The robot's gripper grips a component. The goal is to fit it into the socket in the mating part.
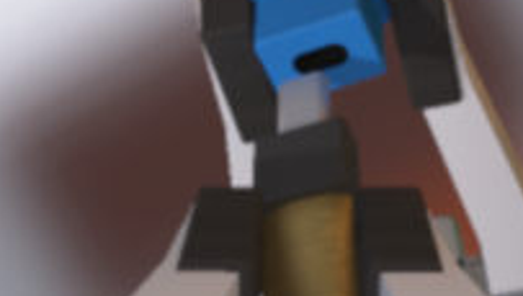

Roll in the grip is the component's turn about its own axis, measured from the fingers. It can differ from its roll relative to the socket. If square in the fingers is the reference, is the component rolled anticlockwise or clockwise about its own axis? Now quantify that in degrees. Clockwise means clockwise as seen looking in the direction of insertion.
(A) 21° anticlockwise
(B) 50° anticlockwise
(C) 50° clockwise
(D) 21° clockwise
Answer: A
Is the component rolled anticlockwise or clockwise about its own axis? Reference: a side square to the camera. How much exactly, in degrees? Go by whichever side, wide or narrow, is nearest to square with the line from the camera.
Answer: anticlockwise, 20°
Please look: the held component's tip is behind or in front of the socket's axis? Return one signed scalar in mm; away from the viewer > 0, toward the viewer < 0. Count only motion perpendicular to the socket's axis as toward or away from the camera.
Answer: 1.0
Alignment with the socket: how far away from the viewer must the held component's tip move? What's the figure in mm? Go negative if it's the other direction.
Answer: -1.0
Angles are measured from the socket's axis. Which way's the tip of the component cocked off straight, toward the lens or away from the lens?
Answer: Toward
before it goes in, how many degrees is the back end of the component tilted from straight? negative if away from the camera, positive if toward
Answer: -3°
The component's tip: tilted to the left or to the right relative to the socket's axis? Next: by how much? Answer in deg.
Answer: left, 1°
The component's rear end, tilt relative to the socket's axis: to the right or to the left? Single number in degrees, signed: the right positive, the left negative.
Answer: 1
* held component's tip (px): x=303, y=84
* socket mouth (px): x=320, y=59
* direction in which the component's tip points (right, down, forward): [-0.01, -0.64, 0.77]
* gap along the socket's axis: 5.6 mm
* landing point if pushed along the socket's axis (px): x=304, y=64
